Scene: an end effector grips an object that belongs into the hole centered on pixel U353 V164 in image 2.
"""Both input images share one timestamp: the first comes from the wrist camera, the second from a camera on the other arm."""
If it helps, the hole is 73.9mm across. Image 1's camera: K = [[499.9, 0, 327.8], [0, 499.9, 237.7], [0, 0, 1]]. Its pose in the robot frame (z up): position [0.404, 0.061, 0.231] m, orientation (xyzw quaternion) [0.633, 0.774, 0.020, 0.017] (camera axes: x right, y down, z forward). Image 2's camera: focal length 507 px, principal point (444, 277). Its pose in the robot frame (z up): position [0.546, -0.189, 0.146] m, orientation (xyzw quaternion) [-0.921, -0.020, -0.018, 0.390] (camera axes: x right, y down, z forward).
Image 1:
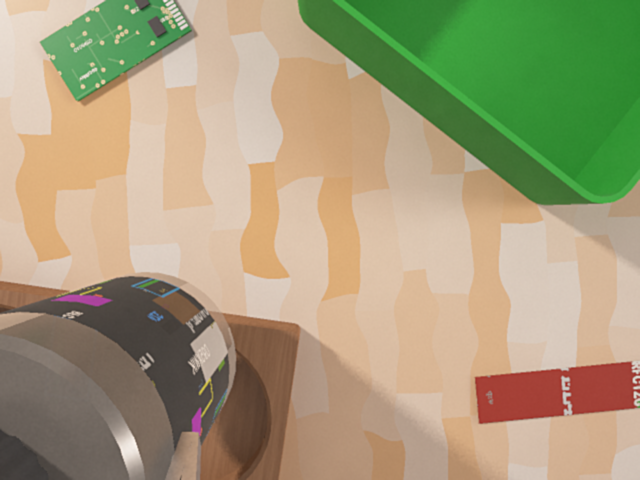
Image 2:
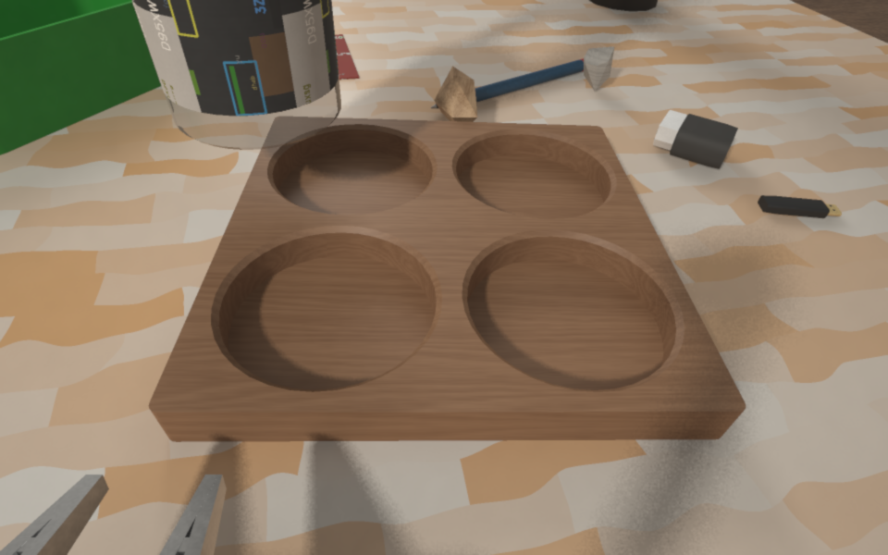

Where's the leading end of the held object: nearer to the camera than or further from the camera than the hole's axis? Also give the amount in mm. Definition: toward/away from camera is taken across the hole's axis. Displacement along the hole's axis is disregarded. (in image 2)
0.4 mm nearer
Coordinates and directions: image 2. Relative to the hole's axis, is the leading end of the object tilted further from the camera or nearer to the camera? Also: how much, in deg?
0°
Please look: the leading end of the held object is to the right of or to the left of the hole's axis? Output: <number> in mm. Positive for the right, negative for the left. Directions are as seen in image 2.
-35.9
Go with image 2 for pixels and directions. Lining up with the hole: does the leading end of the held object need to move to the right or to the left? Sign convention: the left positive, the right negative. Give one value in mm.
-35.9
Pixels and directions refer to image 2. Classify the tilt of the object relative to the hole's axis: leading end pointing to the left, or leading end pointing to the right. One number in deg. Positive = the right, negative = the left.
0
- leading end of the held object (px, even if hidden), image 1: (149, 357)
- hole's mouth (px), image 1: (182, 418)
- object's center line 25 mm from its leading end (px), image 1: (122, 380)
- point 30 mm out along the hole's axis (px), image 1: (159, 451)
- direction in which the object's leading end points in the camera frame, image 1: [0.00, -0.05, 1.00]
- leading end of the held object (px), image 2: (261, 111)
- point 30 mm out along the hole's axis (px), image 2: (348, 102)
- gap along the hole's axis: 29.2 mm
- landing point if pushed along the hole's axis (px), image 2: (274, 172)
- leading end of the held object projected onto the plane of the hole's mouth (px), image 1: (173, 338)
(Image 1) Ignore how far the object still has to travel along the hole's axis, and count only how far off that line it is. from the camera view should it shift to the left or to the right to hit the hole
to the right
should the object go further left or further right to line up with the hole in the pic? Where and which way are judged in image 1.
further right
